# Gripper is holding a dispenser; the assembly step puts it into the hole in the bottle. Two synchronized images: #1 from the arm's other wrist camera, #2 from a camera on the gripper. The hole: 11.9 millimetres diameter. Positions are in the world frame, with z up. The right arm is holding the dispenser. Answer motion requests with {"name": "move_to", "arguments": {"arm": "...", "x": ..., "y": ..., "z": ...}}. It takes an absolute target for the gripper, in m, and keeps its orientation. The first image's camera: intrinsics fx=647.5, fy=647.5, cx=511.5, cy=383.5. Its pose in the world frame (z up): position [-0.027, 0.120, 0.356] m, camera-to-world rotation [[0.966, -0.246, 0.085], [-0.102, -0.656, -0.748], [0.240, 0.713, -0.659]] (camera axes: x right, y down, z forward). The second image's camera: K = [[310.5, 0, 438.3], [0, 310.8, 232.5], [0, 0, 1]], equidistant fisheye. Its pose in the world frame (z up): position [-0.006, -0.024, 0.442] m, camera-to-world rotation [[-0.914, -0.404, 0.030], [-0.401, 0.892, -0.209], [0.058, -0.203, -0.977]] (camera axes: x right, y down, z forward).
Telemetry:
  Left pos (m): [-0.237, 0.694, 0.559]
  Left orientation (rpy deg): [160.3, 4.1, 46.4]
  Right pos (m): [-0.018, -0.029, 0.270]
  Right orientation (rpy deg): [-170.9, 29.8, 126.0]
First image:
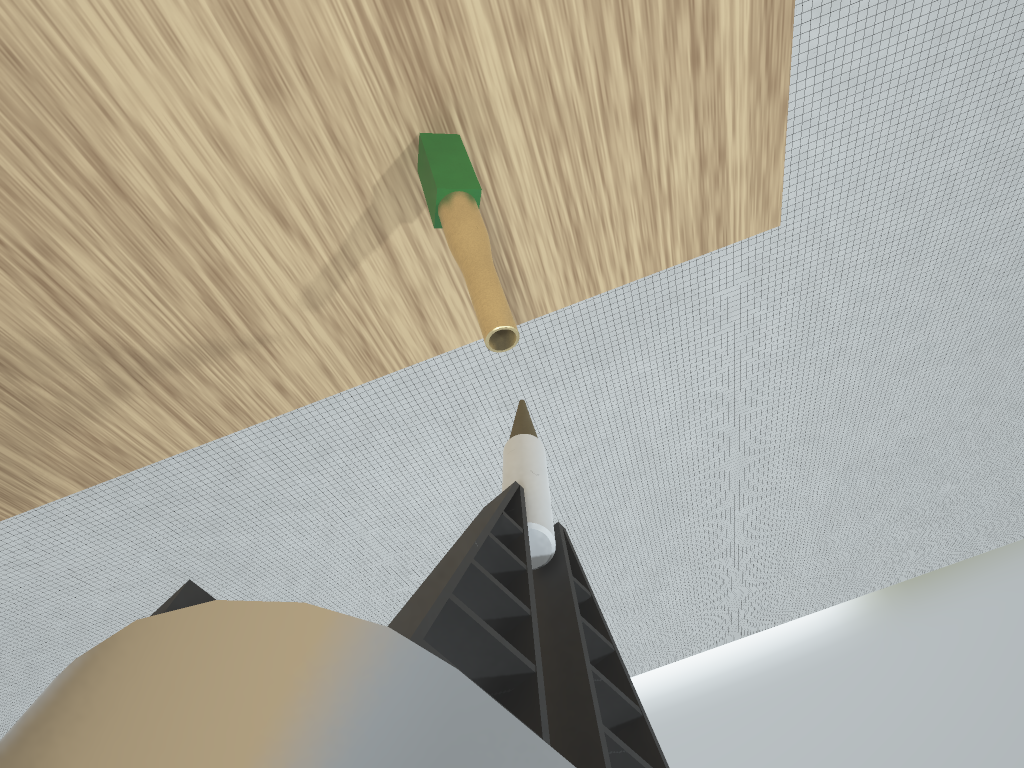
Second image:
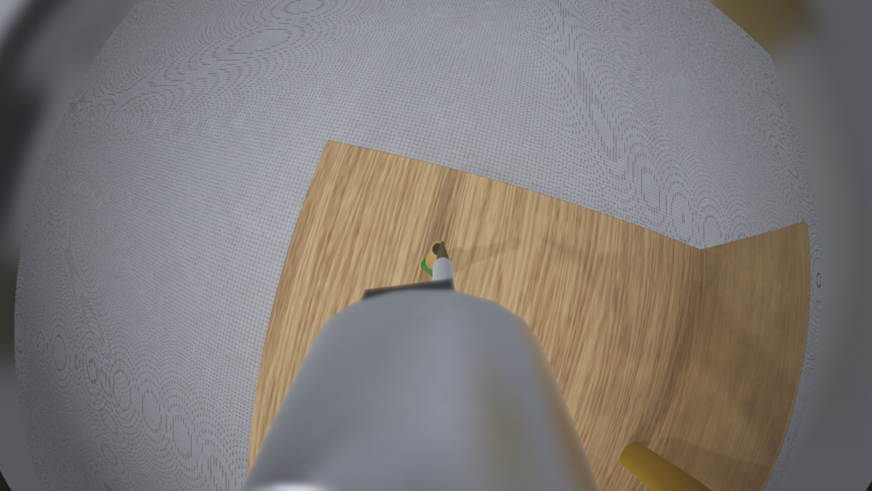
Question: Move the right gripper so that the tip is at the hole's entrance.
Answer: {"name": "move_to", "arguments": {"arm": "right", "x": -0.017, "y": -0.029, "z": 0.235}}

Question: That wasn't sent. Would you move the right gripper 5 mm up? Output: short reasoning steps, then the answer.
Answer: Now at [-0.018, -0.029, 0.270]
Move by [0.000, 0.000, 0.005]
x: -0.018 + 0.000 = -0.018
y: -0.029 + 0.000 = -0.029
z: 0.270 + 0.005 = 0.275
=> {"name": "move_to", "arguments": {"arm": "right", "x": -0.018, "y": -0.029, "z": 0.275}}

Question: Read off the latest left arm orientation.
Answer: [160.3, 4.1, 46.4]
